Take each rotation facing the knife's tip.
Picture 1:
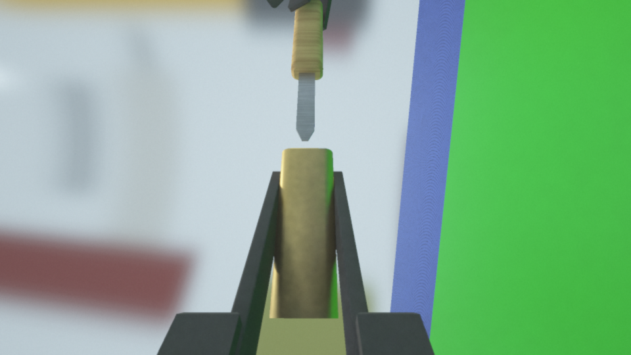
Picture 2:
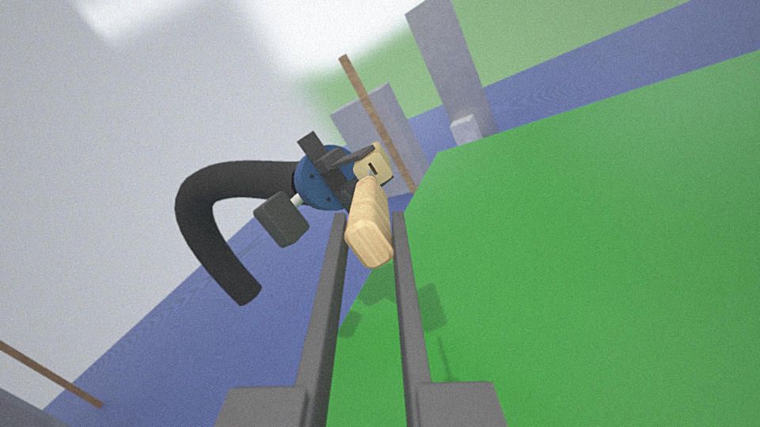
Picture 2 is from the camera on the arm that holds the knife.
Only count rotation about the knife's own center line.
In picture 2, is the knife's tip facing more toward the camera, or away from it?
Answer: Away

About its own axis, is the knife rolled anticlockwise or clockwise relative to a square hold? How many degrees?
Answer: 31.4° clockwise

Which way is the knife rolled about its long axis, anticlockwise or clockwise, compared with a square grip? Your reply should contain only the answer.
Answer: Clockwise
